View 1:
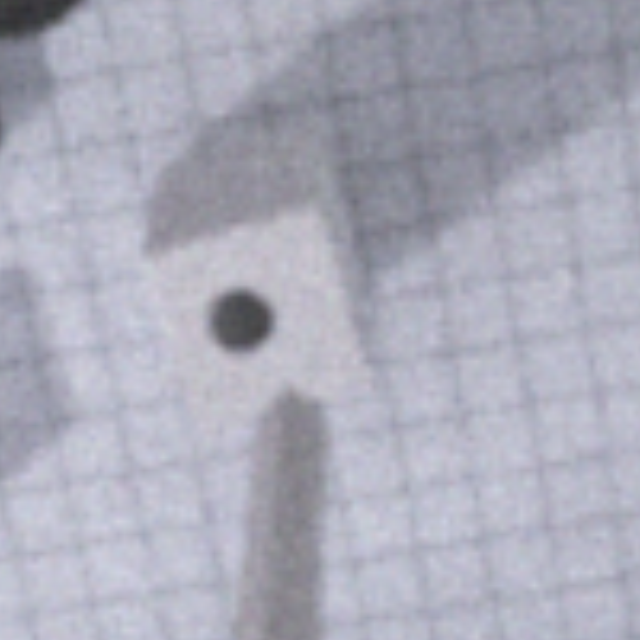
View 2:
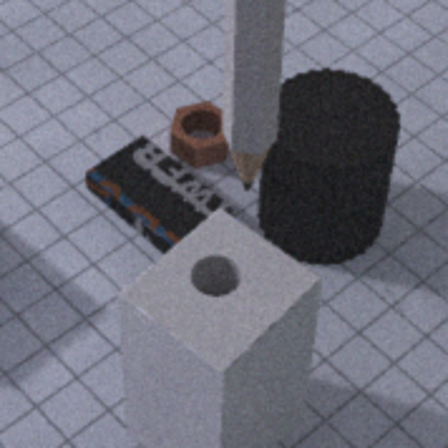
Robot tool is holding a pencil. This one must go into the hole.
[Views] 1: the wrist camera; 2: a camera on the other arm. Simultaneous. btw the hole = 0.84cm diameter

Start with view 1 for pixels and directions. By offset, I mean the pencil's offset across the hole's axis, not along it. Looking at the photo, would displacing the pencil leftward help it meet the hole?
Yes
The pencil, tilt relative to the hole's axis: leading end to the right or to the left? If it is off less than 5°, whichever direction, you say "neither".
neither
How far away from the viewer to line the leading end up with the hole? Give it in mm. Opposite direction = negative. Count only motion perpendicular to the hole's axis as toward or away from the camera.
1.0
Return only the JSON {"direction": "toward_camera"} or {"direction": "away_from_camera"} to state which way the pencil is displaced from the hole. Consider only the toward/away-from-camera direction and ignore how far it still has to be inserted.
{"direction": "toward_camera"}
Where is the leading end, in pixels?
(293, 390)
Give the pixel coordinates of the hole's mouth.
(240, 321)
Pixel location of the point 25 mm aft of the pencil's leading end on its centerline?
(288, 471)
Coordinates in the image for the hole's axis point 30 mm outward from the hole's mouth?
(234, 402)
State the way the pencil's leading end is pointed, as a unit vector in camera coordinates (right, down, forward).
[0.03, -0.30, 0.95]
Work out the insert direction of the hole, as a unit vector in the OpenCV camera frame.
[0.02, -0.30, 0.95]
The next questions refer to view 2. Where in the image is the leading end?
(247, 189)
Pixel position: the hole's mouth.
(216, 275)
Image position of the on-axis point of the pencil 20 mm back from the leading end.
(251, 90)
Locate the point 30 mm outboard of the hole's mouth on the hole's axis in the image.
(220, 152)
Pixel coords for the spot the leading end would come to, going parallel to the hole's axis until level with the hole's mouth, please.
(240, 301)
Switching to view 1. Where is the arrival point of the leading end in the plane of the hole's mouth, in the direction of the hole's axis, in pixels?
(293, 316)
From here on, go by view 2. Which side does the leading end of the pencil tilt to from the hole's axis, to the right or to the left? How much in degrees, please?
1° right
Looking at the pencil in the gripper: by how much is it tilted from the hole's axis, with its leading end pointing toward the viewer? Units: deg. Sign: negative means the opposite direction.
1
